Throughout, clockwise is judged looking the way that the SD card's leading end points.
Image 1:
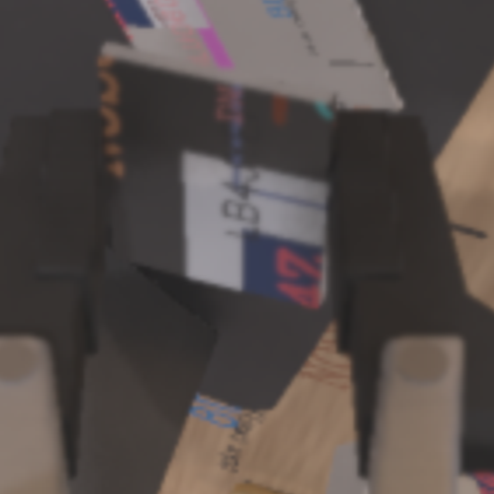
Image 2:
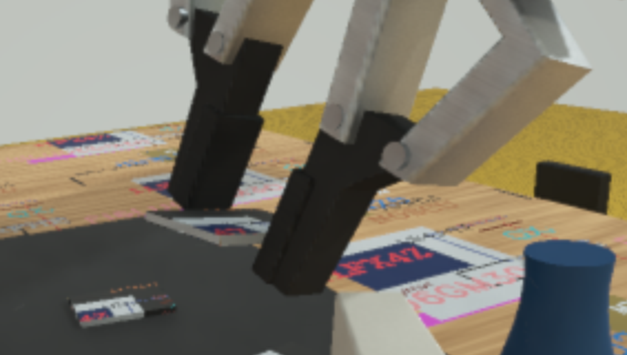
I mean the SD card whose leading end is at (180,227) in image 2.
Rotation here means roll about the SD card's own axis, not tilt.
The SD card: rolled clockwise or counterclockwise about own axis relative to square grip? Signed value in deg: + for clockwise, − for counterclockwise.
18
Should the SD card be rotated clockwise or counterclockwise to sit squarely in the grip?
counterclockwise
